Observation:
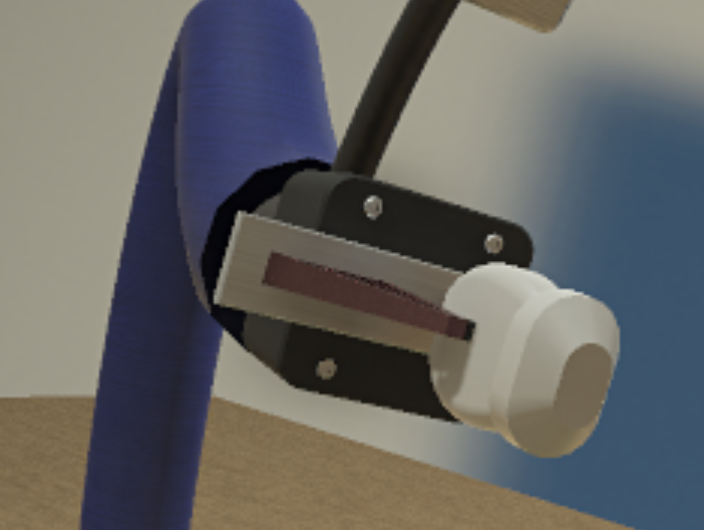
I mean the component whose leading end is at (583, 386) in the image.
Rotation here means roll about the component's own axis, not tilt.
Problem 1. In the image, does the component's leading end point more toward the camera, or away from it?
Toward
